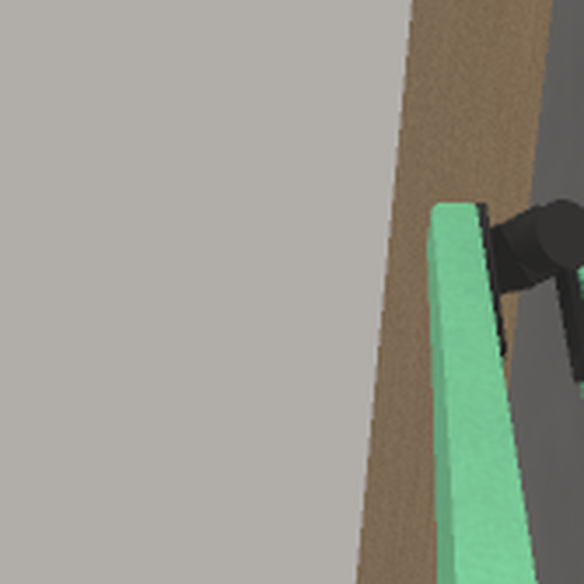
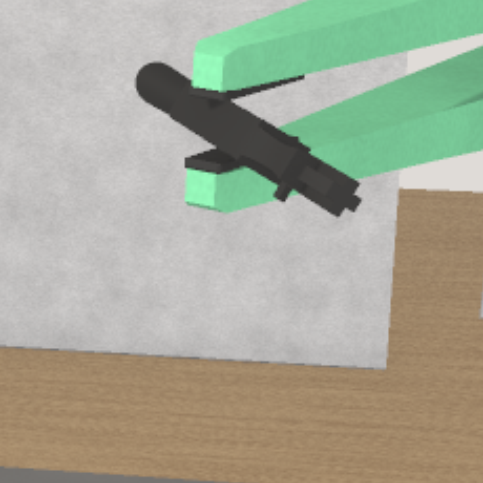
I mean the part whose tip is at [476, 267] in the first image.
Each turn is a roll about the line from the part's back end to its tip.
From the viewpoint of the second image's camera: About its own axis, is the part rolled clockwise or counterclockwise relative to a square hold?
Clockwise
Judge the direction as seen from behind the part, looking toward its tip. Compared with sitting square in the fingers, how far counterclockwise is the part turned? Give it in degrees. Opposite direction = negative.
30
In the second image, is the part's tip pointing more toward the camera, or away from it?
Toward
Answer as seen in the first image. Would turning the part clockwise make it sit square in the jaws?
Yes
